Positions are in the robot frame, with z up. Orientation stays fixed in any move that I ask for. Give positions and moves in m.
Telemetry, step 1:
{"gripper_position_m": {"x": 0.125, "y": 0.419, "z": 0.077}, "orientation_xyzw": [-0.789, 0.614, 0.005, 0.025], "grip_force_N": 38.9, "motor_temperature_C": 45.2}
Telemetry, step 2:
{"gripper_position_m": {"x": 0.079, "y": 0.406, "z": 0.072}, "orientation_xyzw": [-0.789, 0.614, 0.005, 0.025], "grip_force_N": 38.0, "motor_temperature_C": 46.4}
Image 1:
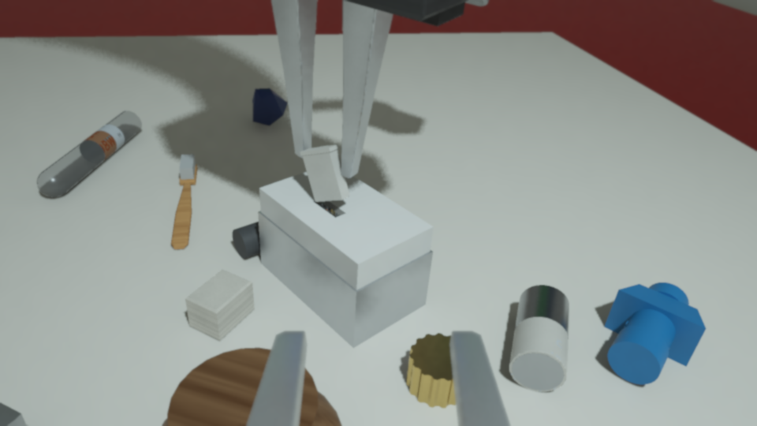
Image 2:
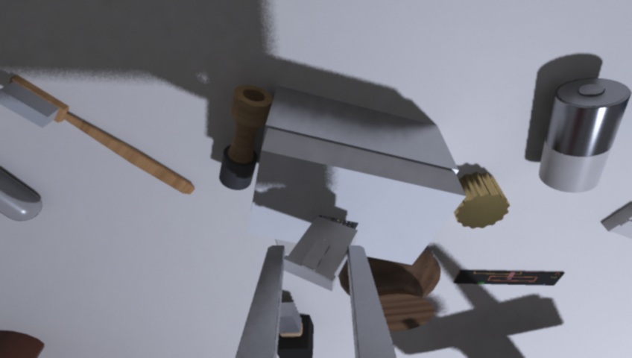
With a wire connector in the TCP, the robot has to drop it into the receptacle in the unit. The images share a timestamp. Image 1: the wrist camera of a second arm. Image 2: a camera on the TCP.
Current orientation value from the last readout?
[-0.789, 0.614, 0.005, 0.025]
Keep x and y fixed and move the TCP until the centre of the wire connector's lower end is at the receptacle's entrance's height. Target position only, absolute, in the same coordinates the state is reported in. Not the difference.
{"x": 0.079, "y": 0.406, "z": 0.068}
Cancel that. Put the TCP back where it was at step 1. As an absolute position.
{"x": 0.125, "y": 0.419, "z": 0.077}
